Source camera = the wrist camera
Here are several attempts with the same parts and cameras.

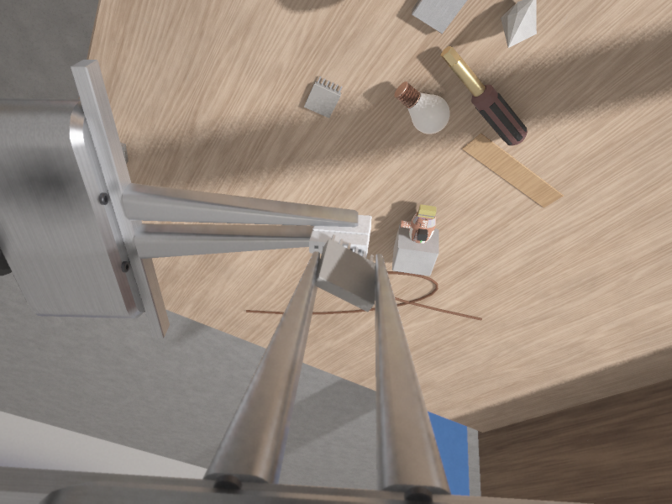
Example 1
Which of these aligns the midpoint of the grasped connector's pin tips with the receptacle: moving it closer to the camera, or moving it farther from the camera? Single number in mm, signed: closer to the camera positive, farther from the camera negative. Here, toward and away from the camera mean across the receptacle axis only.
-3.3

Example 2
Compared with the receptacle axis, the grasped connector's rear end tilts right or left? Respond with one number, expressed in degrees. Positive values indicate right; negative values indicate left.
0

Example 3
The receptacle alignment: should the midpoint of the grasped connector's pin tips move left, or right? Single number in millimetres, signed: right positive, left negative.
-5.6
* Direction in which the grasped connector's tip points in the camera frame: [0.13, -0.57, 0.81]

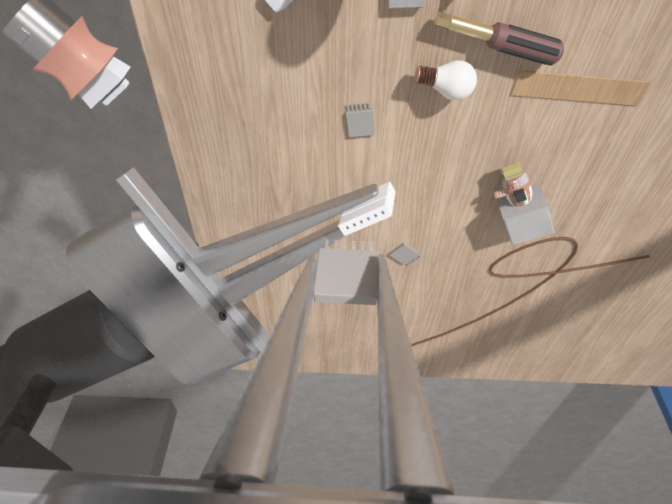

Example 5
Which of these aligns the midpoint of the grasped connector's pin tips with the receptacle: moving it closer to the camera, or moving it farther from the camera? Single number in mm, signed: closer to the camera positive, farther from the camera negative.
-0.4

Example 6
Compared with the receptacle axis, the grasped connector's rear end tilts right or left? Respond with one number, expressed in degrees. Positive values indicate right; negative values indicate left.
8

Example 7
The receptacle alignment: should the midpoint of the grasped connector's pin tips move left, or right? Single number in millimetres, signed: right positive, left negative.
3.7
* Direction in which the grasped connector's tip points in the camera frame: [0.06, -0.69, 0.72]

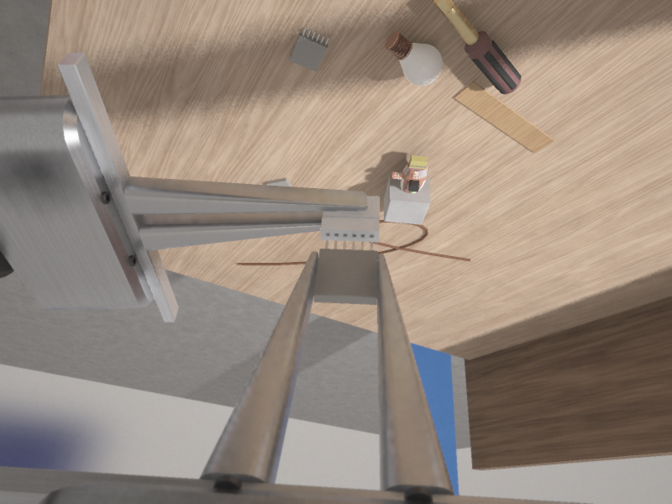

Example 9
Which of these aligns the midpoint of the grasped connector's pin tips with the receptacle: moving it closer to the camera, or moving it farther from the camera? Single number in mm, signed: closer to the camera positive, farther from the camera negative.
0.0

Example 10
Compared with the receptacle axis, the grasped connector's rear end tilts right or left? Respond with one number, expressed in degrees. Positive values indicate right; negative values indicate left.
0

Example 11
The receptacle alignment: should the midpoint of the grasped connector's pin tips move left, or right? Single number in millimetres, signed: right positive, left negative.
0.0
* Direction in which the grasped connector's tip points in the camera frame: [0.06, -0.69, 0.72]

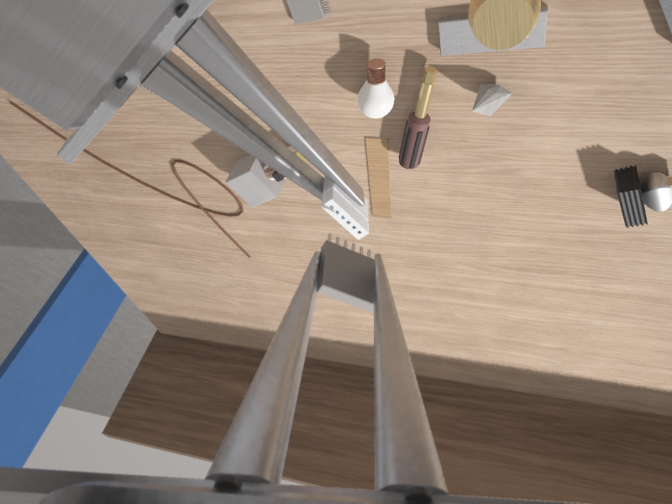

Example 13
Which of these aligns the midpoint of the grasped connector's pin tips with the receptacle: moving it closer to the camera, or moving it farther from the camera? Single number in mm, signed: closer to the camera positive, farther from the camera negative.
1.0

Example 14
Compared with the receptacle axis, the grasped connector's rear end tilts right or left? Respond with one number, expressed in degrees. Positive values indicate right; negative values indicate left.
0

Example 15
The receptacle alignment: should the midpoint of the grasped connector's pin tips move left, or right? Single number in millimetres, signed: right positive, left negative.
-2.1
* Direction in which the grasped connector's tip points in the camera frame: [0.04, -0.67, 0.74]

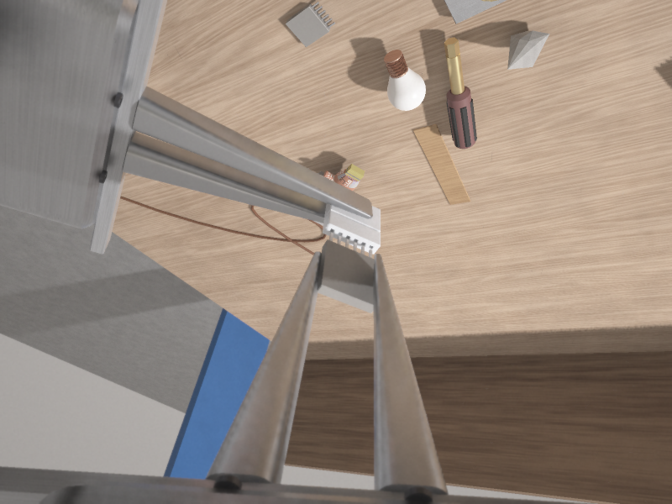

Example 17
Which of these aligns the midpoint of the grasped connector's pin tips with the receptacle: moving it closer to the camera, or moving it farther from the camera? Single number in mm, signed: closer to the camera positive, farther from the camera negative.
-0.1

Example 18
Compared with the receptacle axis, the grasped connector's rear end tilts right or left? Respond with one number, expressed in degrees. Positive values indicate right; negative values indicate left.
0

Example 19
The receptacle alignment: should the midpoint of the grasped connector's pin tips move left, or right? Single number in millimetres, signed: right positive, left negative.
0.0
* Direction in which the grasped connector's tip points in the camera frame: [0.07, -0.68, 0.73]

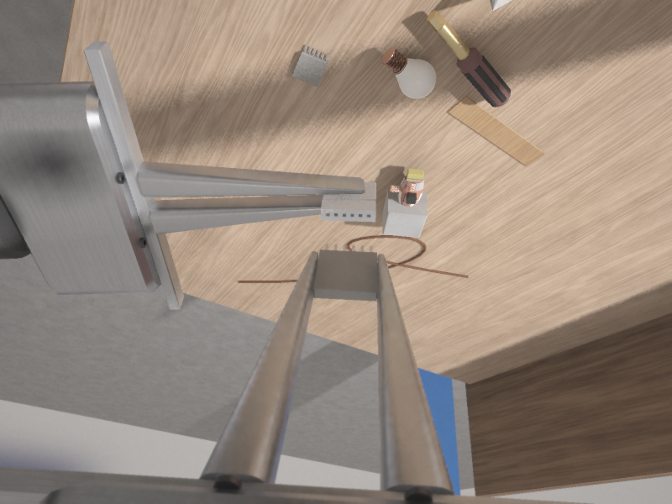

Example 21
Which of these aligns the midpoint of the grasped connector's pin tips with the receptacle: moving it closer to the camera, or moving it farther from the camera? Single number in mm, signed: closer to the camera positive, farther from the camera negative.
1.0

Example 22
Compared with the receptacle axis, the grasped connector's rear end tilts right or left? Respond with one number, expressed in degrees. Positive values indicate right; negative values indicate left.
0

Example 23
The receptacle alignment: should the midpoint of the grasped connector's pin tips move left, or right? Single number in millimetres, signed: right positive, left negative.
-1.3
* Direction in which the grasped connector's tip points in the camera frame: [0.06, -0.58, 0.81]

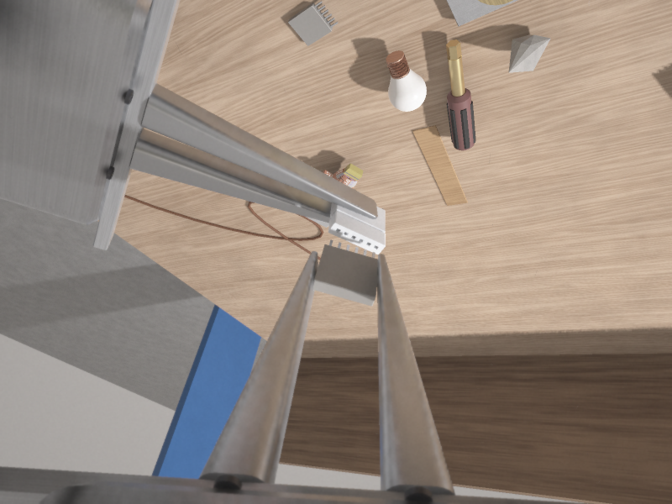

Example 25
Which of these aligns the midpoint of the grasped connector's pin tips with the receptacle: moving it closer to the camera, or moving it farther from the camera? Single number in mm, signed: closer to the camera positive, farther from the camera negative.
1.4

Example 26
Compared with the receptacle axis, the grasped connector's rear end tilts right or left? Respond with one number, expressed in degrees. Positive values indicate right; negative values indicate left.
-4

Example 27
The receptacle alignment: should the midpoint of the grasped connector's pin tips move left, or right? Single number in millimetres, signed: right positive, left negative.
1.6
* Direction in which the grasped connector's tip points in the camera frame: [0.13, -0.54, 0.83]

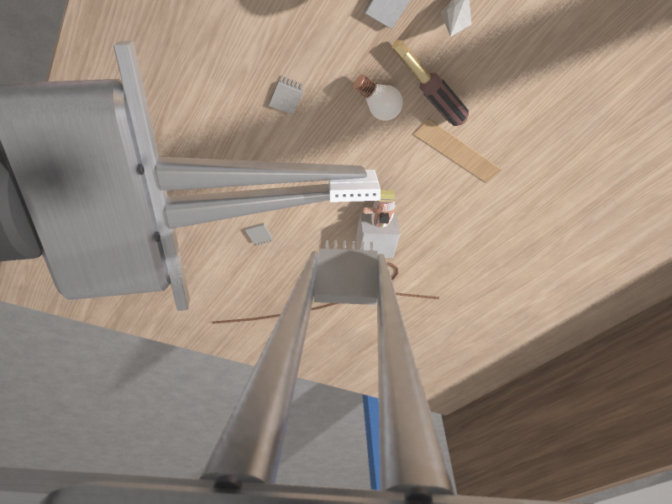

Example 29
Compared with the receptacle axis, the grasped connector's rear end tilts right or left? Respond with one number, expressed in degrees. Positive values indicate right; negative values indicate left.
-9

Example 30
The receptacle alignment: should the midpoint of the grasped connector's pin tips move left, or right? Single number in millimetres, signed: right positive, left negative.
5.8
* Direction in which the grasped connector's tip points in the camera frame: [0.06, -0.69, 0.72]
